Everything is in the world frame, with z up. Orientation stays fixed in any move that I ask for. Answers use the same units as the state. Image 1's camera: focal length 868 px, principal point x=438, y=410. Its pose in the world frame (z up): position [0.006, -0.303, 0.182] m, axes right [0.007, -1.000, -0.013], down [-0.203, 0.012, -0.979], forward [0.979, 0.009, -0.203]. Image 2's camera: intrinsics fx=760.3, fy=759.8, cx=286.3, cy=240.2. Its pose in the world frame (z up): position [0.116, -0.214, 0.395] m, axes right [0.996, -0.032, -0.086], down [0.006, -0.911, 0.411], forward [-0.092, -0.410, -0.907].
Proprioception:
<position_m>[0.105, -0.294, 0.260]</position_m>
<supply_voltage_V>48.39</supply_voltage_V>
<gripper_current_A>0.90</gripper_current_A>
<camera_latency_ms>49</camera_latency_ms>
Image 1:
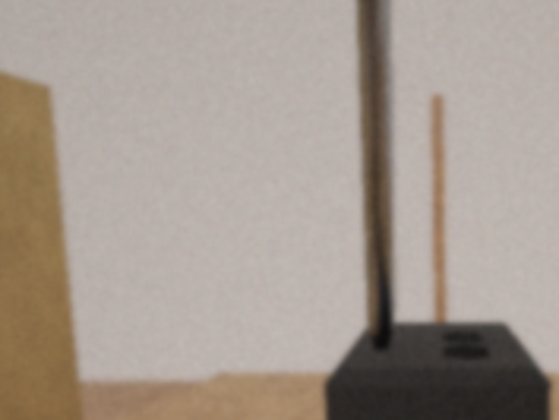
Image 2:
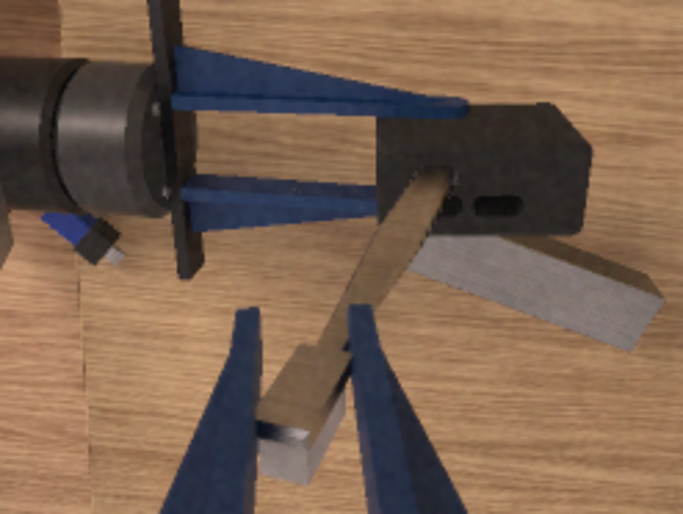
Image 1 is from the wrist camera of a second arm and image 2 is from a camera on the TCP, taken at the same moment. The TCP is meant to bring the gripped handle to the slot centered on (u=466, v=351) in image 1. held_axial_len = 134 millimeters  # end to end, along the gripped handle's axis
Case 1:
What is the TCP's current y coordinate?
-0.294 m
